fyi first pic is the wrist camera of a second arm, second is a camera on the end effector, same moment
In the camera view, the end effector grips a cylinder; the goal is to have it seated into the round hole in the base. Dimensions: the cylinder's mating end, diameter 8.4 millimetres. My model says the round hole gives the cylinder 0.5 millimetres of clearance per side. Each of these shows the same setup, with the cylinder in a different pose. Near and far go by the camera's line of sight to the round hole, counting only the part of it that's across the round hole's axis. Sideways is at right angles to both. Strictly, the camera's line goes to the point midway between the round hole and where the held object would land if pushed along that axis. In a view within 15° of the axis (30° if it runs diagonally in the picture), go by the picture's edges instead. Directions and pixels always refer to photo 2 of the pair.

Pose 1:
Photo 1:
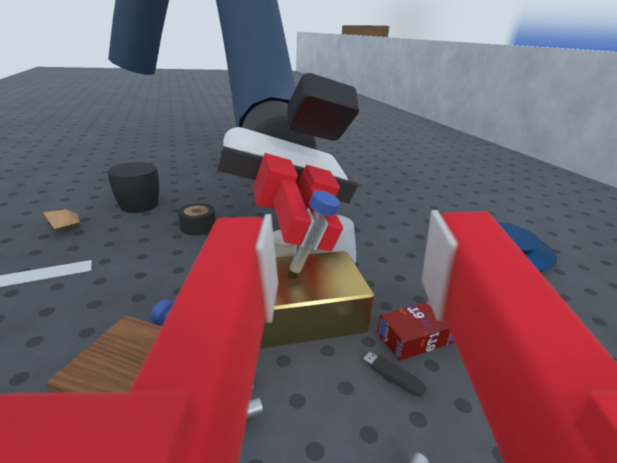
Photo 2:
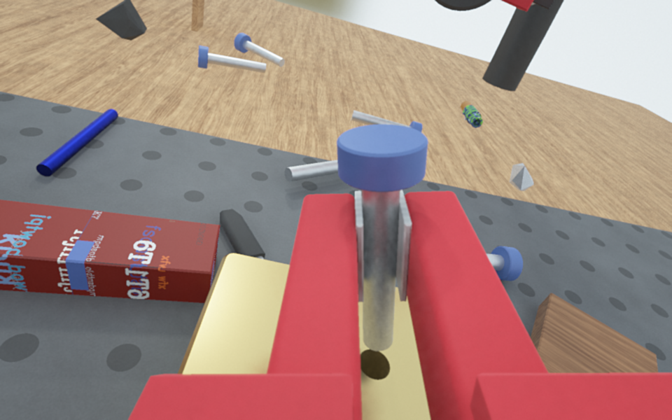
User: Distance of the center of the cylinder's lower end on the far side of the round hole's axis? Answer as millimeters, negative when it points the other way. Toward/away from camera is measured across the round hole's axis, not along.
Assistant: +2.3
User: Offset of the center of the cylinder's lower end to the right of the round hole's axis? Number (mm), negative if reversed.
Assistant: -2.6
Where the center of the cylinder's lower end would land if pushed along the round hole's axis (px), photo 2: (369, 353)
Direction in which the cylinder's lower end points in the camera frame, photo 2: [0.04, 0.86, 0.50]
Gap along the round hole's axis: 7.2 mm

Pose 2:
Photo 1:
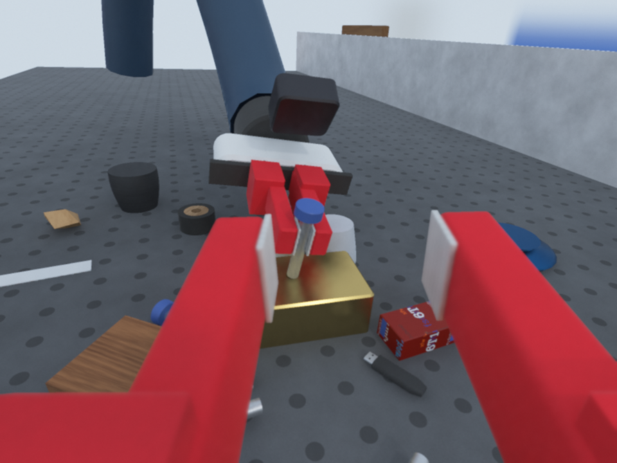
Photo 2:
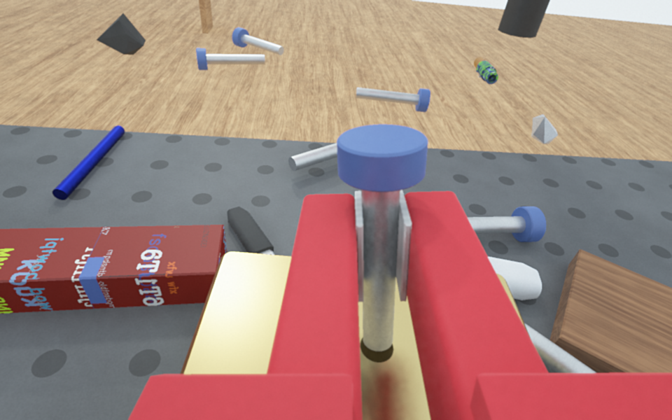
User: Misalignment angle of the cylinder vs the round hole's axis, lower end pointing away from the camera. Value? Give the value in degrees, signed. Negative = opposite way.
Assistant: -6
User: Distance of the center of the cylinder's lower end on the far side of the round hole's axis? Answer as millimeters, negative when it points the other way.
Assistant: +1.5
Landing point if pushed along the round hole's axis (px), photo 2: (377, 341)
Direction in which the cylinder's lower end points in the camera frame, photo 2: [0.04, 0.86, 0.50]
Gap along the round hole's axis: 1.4 mm

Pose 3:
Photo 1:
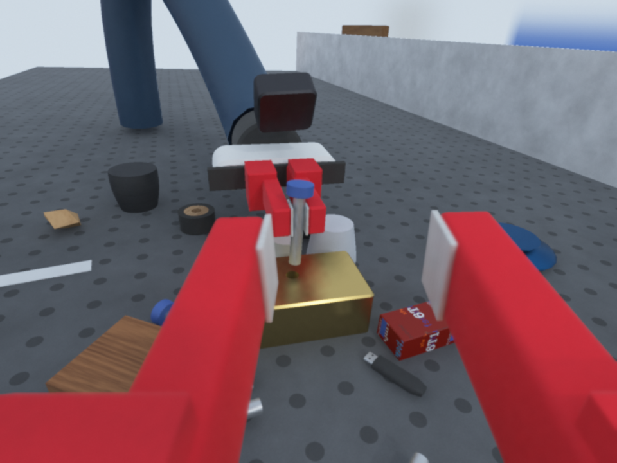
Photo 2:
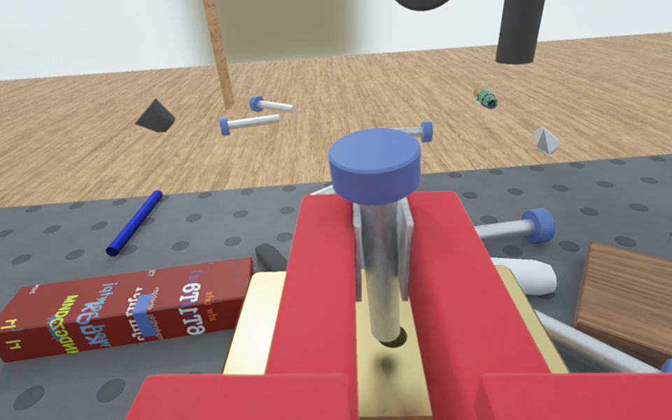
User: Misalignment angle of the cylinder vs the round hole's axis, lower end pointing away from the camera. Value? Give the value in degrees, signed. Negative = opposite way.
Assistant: +5
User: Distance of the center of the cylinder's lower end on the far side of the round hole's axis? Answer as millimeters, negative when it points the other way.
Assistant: -4.5
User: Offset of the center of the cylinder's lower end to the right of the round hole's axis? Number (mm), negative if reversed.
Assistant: -1.9
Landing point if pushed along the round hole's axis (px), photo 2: (385, 346)
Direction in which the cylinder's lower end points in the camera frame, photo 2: [0.12, 0.80, 0.59]
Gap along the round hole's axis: 7.6 mm

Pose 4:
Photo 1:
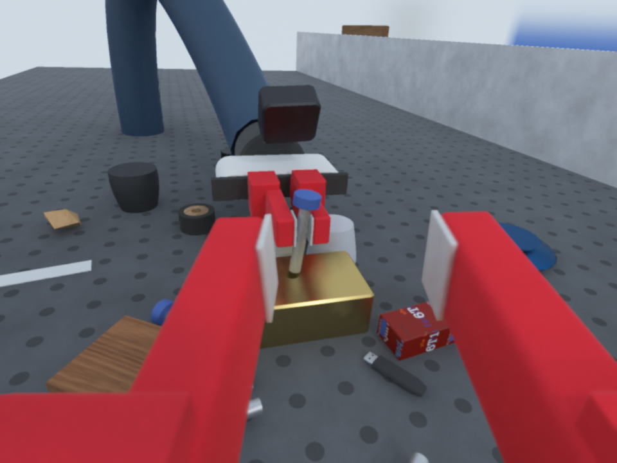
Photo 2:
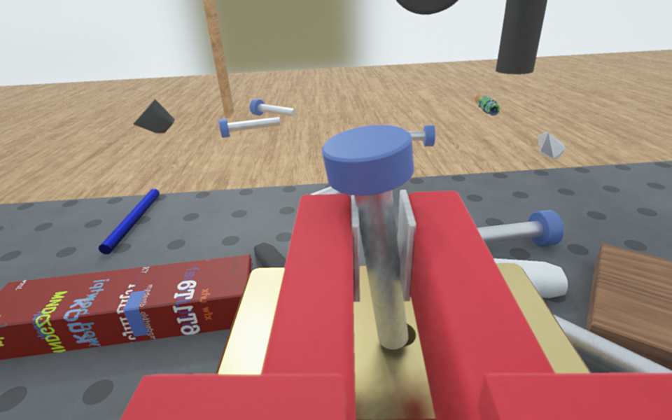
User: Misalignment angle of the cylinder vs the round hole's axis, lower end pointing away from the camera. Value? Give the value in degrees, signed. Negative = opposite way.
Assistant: +2
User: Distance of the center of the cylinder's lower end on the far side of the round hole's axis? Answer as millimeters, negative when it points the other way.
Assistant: -3.2
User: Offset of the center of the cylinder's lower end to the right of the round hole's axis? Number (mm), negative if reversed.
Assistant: -1.8
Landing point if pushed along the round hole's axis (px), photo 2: (392, 341)
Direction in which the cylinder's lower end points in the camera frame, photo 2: [0.17, 0.85, 0.51]
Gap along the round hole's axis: 2.0 mm

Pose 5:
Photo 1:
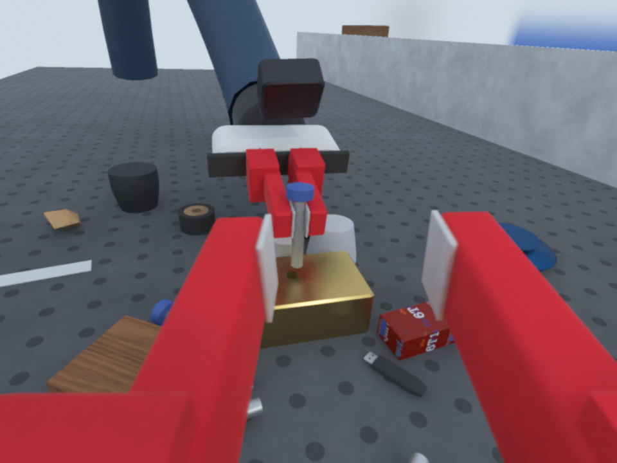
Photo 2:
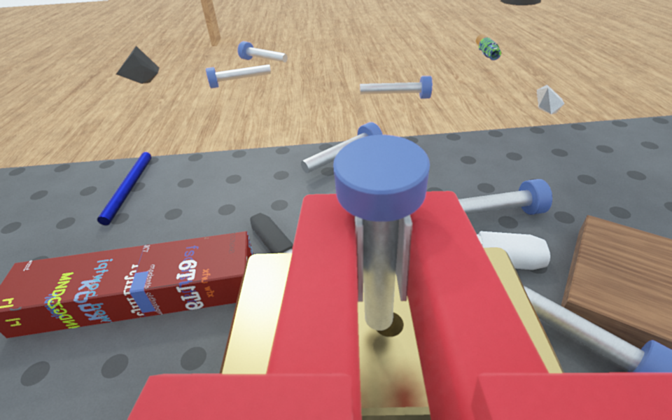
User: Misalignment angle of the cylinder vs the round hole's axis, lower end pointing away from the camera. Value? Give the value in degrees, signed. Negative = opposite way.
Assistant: +5
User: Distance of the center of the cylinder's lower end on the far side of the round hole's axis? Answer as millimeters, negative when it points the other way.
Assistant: -2.6
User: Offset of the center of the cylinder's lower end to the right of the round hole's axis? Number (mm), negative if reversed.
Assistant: -3.2
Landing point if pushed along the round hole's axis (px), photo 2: (378, 329)
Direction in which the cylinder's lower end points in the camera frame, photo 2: [0.07, 0.71, 0.70]
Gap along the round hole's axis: 6.6 mm

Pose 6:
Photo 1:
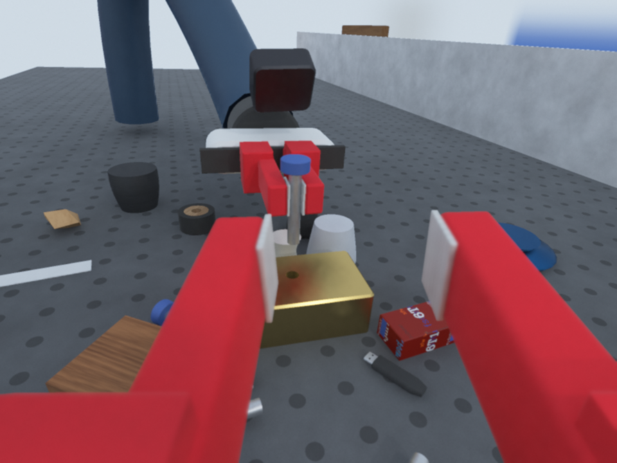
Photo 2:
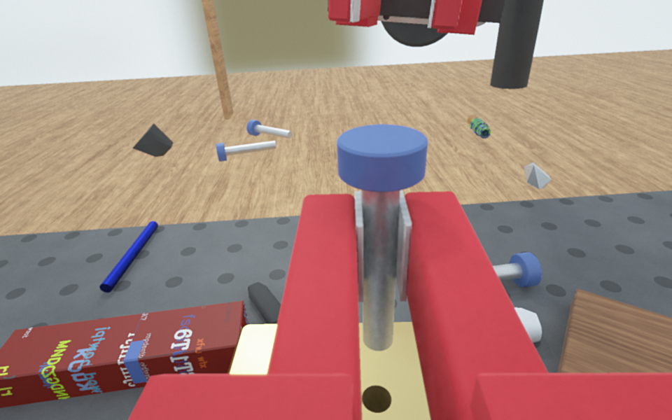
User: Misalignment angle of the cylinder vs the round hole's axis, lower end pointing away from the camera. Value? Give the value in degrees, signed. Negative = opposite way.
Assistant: 0
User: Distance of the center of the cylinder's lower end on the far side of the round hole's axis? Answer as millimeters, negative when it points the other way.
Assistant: 0.0
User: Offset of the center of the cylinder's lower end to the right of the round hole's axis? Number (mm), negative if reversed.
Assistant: 0.0
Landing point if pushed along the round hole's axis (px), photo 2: (376, 398)
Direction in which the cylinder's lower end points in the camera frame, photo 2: [0.04, 0.86, 0.50]
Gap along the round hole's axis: 27.3 mm
